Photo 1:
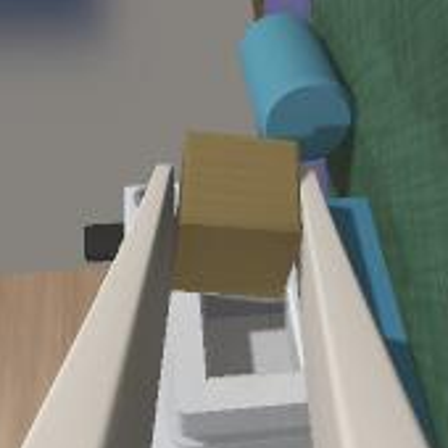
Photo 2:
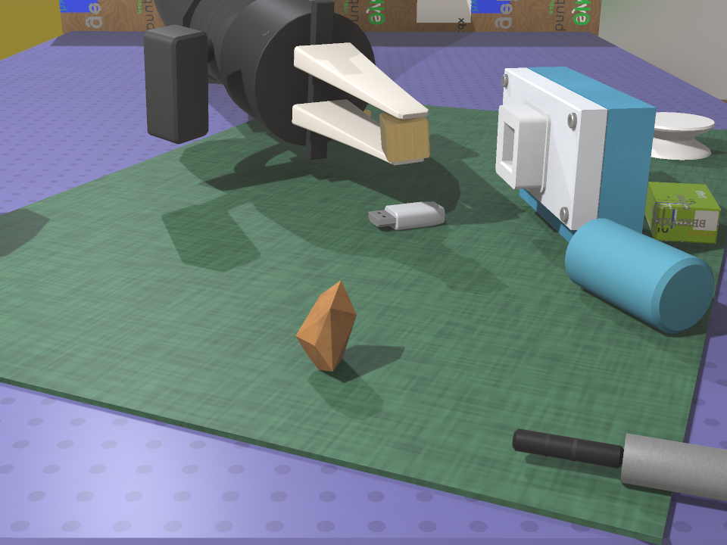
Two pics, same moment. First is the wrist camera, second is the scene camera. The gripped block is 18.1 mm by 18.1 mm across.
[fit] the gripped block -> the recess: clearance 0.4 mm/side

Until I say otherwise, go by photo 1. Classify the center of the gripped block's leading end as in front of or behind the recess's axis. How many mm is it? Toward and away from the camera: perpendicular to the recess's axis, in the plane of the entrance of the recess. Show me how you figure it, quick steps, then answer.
Photo 1: leading end at (226, 250), recess at (250, 329)
Photo 2: leading end at (425, 132), recess at (506, 146)
Let g be the gap along the axis, d the offset away from photo 1's camera, and s the offset to the right in photo 1
s ≈ -5.8 mm
In photo 1 it looks 12.4 mm out along the axis: 0.46 g + 0.89 d + 0.03 s = 12.4
In photo 2 it looks 37.7 mm out along the axis: 0.96 g - 0.26 d + 0.12 s = 37.7
Solving: g = 38.4 mm, d = -5.7 mm
=> 5.7 mm in front
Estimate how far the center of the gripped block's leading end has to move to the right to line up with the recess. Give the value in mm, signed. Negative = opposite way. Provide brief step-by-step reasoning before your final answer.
Leading end at (226, 250), recess at (250, 329)
Gap along the axis ≈ 38.4 mm
Pushed straight in, it lands at (221, 352)
Its miss has a component of 27.3 px to the left
Scale that way ≈ 4.72 px/mm
Offset = 27.3 / 4.72 = 5.8 mm
=> 5.8
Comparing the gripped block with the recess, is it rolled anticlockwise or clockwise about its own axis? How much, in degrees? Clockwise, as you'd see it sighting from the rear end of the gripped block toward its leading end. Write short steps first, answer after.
Across its leading end, its midline runs from (178, 246) to (274, 254)
Matched to the recess, that would run from (178, 251) to (273, 249)
So it's rolled about 6° clockwise
=> 6 deg clockwise
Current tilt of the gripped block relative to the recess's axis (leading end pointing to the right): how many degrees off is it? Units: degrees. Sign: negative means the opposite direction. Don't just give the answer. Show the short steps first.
Leading end at (226, 250)
20 mm back along its center line: (243, 176)
If it were straight, that would be at (230, 177)
The difference has a component of 12.4 px to the right
At about 6.6 px/mm, that's 12.4 / 6.6 = 1.9 mm
Its rear end leans asin(1.9 / 20) = 5° that way, so its leading end points to the left
=> -5
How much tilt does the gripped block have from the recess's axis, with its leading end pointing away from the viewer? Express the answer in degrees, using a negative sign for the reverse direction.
-1
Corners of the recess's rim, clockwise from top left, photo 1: (203, 293), (287, 287), (301, 367), (210, 375)
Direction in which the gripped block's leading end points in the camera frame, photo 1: [-0.14, 0.68, 0.72]
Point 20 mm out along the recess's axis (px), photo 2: (465, 147)
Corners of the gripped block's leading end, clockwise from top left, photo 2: (421, 110), (428, 121), (430, 155), (422, 143)
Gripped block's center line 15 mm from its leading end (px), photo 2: (394, 136)
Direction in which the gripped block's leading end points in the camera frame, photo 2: [0.99, -0.14, 0.10]
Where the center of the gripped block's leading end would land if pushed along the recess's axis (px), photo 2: (504, 130)
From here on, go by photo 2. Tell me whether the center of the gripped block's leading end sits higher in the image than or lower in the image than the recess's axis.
Higher
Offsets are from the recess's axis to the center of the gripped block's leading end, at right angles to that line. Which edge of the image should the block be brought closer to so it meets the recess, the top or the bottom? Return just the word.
bottom
